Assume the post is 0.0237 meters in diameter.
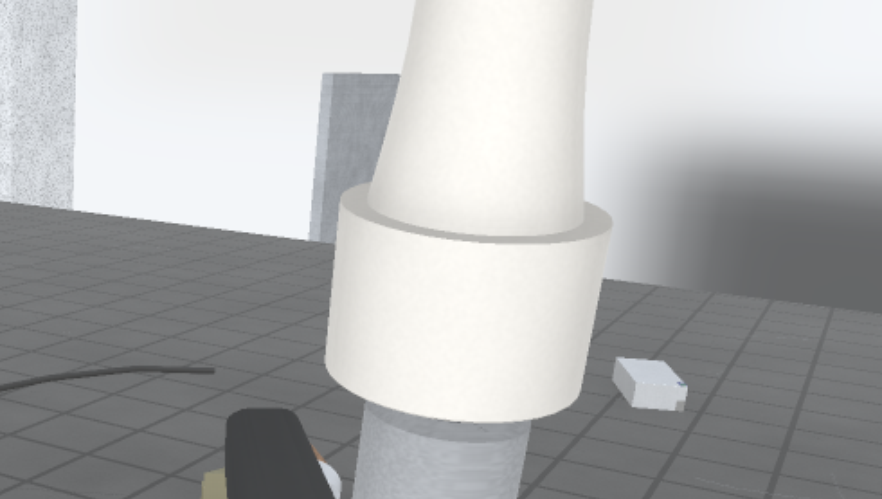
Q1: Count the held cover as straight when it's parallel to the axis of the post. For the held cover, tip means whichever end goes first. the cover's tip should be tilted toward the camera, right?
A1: yes
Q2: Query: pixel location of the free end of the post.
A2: (449,397)
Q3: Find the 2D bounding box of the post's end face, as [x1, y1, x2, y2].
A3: [381, 374, 519, 423]
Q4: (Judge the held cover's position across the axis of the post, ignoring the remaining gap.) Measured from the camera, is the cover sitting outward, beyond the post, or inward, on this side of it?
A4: Inward
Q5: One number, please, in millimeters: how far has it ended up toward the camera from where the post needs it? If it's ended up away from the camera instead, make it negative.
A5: +8.4 mm
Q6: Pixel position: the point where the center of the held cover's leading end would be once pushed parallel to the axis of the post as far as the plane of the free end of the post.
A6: (442,417)
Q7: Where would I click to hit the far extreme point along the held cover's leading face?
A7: (456,331)
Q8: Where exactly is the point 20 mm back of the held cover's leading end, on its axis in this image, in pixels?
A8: (470,229)
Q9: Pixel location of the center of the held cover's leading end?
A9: (449,372)
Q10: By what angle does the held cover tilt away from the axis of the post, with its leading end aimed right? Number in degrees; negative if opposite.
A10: 1
